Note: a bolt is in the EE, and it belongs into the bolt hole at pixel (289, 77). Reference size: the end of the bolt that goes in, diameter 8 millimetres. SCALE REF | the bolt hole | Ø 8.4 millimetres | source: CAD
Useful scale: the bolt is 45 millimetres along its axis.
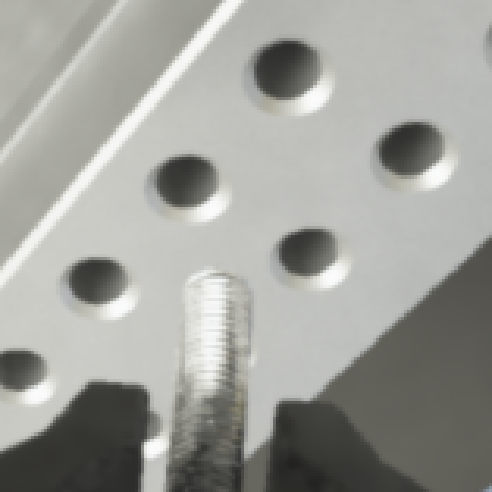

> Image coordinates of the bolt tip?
(218, 294)
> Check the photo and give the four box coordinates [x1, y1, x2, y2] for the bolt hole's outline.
[254, 47, 324, 107]
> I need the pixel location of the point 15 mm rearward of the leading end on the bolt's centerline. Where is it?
(211, 386)
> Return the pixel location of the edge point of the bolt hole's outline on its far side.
(291, 106)
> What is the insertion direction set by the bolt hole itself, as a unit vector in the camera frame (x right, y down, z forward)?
[-0.02, -0.74, 0.67]
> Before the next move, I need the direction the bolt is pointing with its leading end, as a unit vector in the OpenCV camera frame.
[0.07, -0.73, 0.68]
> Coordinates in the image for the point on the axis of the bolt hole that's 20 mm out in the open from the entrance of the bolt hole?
(302, 181)
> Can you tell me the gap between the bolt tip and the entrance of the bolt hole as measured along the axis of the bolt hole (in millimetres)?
28 mm
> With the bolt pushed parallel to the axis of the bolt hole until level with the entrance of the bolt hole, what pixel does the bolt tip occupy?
(207, 145)
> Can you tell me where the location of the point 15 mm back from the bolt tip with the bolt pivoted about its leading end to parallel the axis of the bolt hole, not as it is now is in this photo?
(224, 388)
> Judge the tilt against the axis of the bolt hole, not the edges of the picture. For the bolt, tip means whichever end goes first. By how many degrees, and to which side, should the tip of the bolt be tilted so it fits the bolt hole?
5° to the left
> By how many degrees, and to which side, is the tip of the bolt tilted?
5° to the right
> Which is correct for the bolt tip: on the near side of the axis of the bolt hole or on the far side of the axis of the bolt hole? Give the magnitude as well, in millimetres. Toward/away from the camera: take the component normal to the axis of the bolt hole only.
far side, 8 mm
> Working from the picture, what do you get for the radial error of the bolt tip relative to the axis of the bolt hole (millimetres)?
14 mm
